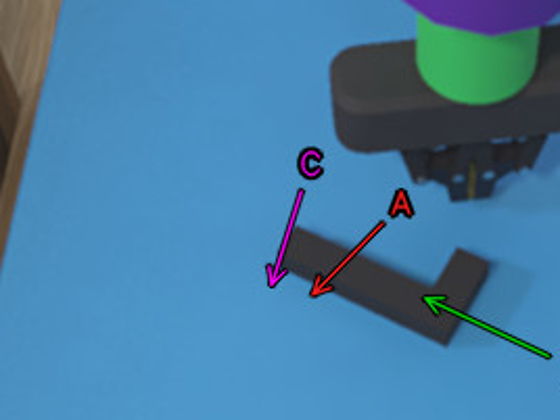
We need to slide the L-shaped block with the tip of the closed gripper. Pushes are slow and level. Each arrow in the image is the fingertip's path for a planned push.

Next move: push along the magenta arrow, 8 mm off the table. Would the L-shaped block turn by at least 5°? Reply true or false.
true

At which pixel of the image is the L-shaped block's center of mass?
(390, 284)

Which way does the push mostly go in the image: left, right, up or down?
down

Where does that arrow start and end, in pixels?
From (301, 190) to (271, 284)
